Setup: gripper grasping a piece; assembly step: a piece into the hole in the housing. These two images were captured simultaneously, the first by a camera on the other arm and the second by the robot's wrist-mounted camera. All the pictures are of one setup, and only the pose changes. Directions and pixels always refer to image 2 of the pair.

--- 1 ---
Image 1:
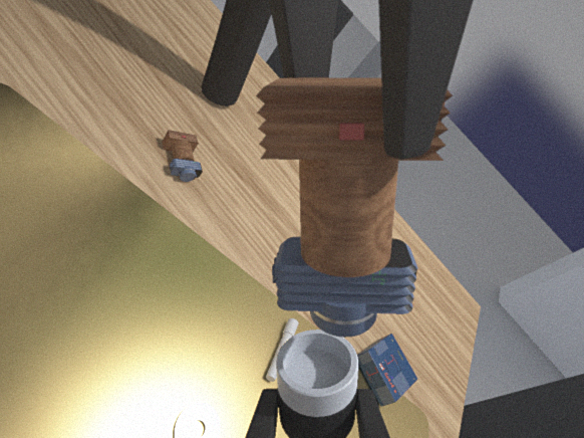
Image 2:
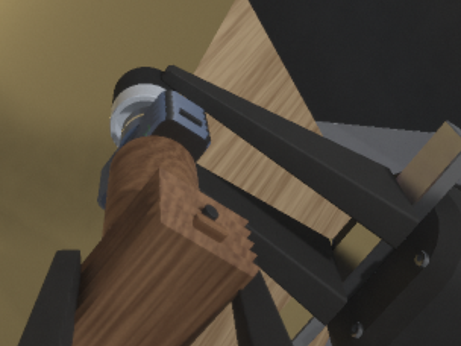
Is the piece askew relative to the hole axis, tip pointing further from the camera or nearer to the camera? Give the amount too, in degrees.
0°

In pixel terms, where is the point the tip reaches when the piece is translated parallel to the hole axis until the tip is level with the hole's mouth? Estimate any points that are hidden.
(152,108)

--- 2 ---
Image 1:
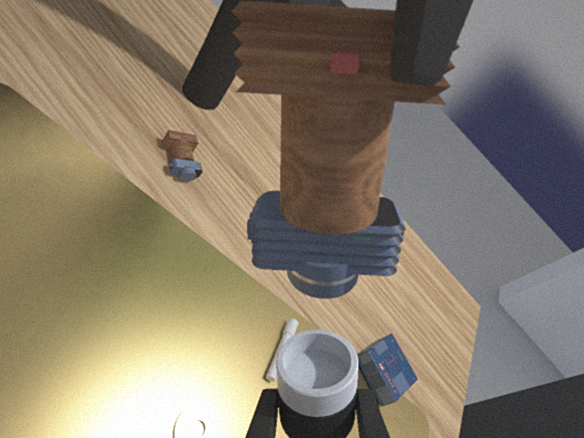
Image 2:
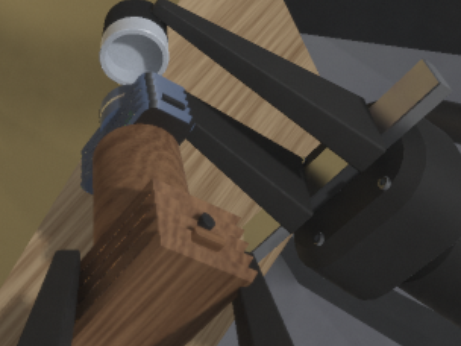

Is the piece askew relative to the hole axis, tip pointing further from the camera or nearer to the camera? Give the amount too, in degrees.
1° further

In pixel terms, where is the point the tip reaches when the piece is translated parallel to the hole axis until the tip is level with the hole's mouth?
(134,54)

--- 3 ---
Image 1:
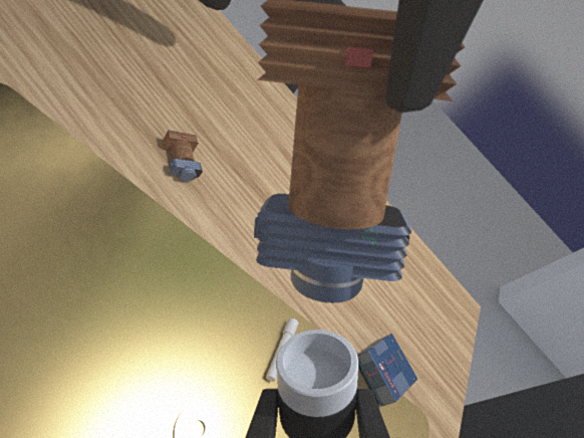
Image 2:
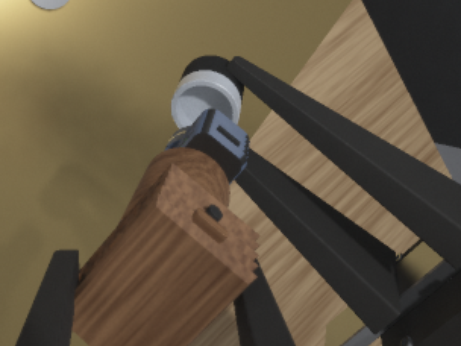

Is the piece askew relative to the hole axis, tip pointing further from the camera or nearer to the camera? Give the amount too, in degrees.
7° further

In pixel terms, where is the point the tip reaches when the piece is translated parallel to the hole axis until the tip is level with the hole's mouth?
(210,108)

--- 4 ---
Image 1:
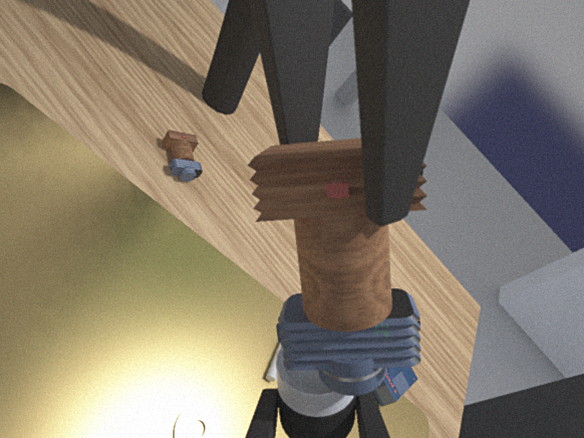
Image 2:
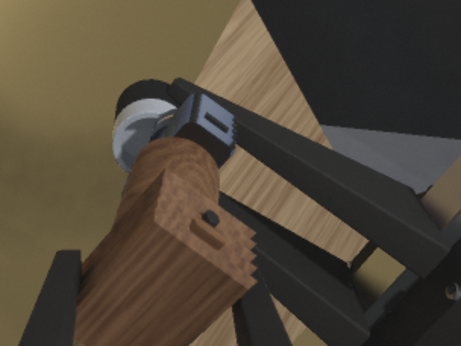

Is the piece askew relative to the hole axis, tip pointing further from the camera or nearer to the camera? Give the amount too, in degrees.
1° further

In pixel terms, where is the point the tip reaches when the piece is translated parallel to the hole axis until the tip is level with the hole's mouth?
(183,131)

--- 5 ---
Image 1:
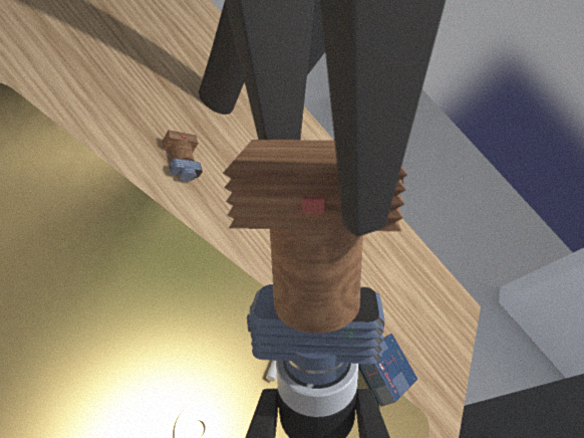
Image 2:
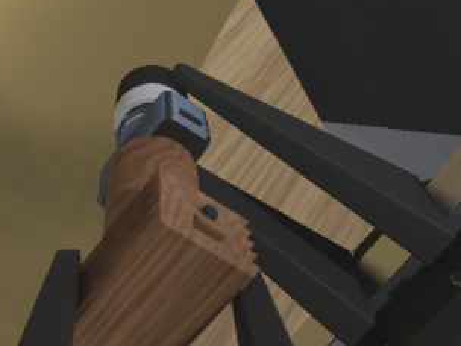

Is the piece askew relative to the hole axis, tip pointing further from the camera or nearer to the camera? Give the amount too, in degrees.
0°

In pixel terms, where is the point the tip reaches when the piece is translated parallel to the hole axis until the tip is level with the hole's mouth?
(152,132)
